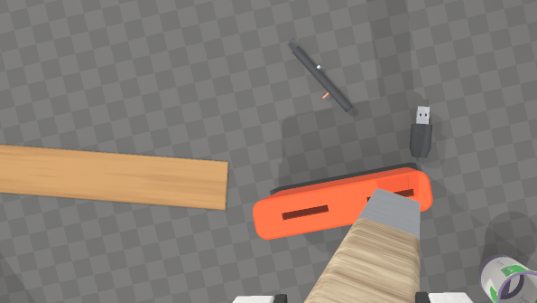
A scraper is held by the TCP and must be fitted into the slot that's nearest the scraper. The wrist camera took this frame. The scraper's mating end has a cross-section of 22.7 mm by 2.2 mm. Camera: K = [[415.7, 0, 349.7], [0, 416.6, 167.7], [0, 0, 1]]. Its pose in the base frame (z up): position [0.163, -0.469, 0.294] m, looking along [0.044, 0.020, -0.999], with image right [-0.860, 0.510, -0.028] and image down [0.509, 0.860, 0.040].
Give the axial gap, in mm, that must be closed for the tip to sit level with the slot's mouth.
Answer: Can't tell exactly when looking along the axis: about 0 to 12 mm. A side view would settle it.
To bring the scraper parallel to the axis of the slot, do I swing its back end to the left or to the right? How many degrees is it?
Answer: 8° right
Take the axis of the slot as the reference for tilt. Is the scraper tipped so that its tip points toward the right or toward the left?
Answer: Its tip points toward the right.
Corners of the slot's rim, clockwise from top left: [366, 197], [413, 188], [414, 195], [367, 204]
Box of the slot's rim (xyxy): [366, 188, 414, 204]
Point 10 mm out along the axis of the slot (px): [391, 198]
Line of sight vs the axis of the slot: 7°
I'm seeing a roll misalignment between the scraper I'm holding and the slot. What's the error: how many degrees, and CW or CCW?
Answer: 28° CW
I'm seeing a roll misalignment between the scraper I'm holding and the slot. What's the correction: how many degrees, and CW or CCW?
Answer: 28° CCW
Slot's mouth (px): [390, 196]
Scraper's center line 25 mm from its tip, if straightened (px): [402, 201]
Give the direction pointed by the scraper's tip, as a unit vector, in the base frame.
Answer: [-0.17, 0.00, -0.99]
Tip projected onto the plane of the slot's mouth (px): [397, 195]
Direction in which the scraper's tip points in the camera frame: [0.17, -0.13, 0.98]
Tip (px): [398, 195]
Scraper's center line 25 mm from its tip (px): [394, 206]
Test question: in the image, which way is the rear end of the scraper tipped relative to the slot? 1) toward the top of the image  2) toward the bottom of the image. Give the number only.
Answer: 2
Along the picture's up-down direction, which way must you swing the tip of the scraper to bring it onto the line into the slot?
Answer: Downward
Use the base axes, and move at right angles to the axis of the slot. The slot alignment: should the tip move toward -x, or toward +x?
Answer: +x
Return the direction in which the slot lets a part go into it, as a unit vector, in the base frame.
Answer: [0.00, 0.00, -1.00]
